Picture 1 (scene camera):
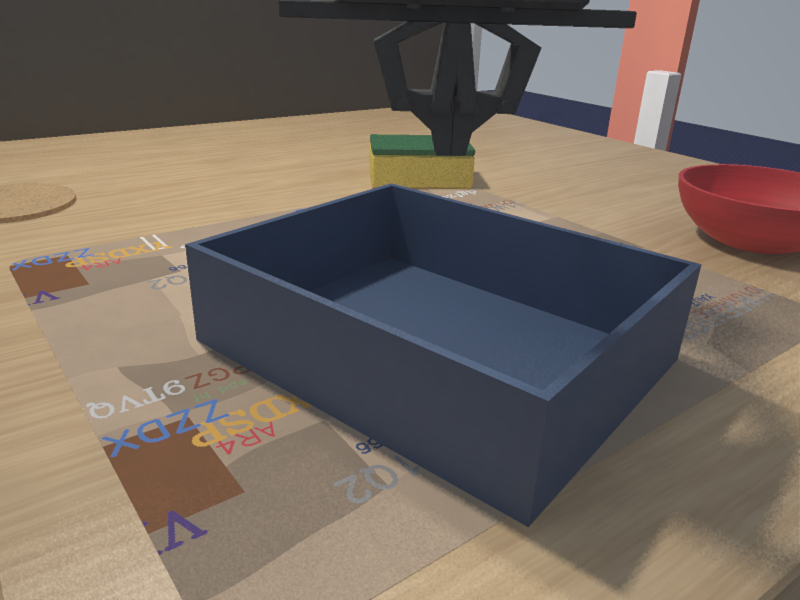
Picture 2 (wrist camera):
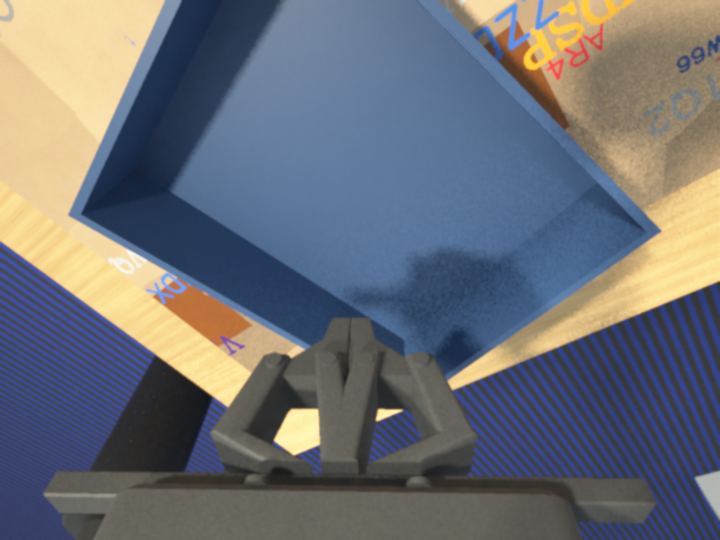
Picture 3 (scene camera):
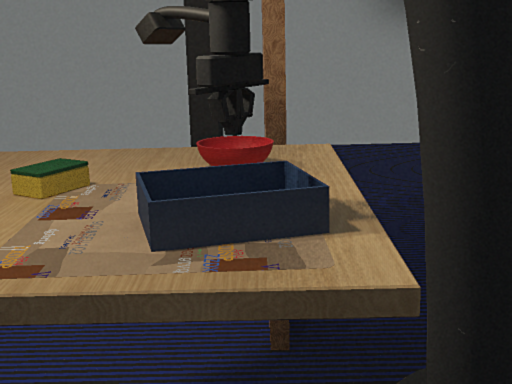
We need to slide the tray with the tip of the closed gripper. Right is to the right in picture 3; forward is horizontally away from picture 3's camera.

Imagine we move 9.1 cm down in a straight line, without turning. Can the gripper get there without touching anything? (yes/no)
yes
